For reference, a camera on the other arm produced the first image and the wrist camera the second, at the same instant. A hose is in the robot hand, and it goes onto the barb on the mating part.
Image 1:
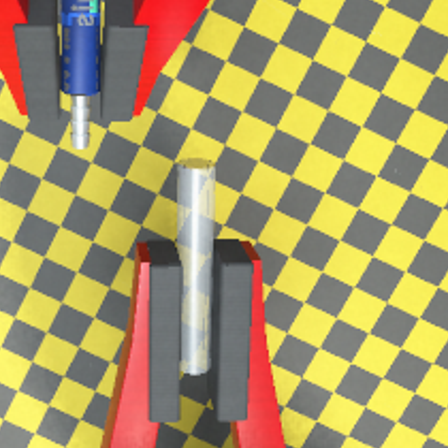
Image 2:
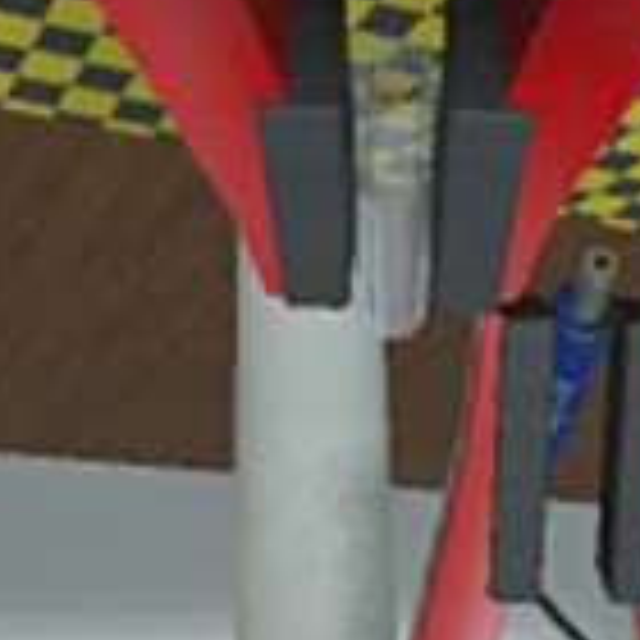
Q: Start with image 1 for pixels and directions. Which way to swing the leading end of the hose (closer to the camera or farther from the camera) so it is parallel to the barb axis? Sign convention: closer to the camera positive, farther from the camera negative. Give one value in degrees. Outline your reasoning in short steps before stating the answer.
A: Leading end at (196, 162)
30 mm back along its center line: (194, 287)
If it were straight, that would be at (190, 285)
The difference has a component of 1.7 px closer to the camera
At about 2.19 px/mm, that's 1.7 / 2.19 = 0.8 mm
Its tail end leans asin(0.8 / 30) = 2° that way, so its leading end points farther from the camera
Answer: 2

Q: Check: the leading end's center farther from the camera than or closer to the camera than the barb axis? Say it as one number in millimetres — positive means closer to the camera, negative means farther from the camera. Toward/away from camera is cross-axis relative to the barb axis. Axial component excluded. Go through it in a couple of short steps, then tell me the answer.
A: Image 1: leading end at (196, 162), barb at (80, 146)
Image 2: leading end at (391, 308), barb at (600, 261)
Let g be the gap along the axis, d the offset away from image 1's camera, and s the offset to the right in image 1
s ≈ 26.4 mm
In image 1 it looks 3.5 mm out along the axis: 0.95 g - 0.3 d + 0.03 s = 3.5
In image 2 it looks -13.5 mm out along the axis: 0.49 g + 0.79 d - 0.37 s = -13.5
Solving: g = 1.1 mm, d = -5.4 mm
Answer: 5.4

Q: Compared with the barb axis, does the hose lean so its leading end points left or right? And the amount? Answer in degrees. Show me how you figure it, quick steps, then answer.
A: Leading end at (196, 162)
30 mm back along its center line: (194, 287)
If it were straight, that would be at (190, 285)
The difference has a component of 3.3 px right
At about 4.36 px/mm, that's 3.3 / 4.36 = 0.8 mm
Its tail end leans asin(0.8 / 30) = 2° that way, so its leading end points left
Answer: 2° left

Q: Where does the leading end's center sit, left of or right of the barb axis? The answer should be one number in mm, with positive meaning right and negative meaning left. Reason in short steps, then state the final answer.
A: Leading end at (196, 162), barb at (80, 146)
Gap along the axis ≈ 1.3 mm
Pushed straight on, it lands at (196, 157)
Its miss has a component of 116.8 px right
Scale that way ≈ 4.42 px/mm
Offset = 116.8 / 4.42 = 26.4 mm
Answer: 26.4
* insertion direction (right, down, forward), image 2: [-0.04, 0.45, 0.89]
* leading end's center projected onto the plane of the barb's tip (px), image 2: (390, 312)
